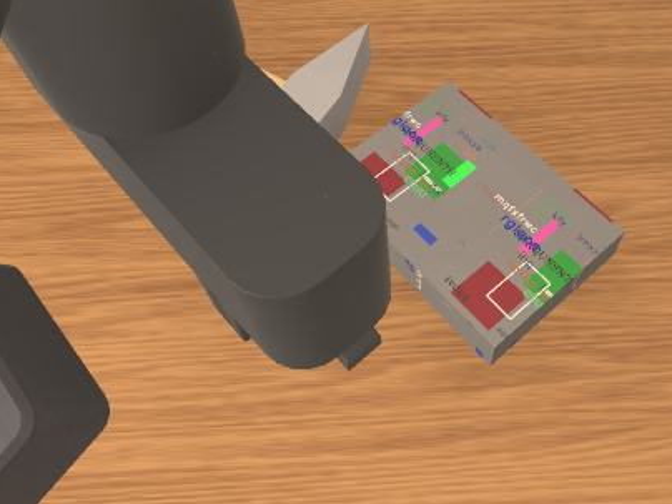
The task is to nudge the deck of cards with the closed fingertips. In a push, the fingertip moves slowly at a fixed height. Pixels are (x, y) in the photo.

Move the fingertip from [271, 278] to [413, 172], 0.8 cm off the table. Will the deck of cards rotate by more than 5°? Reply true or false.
true
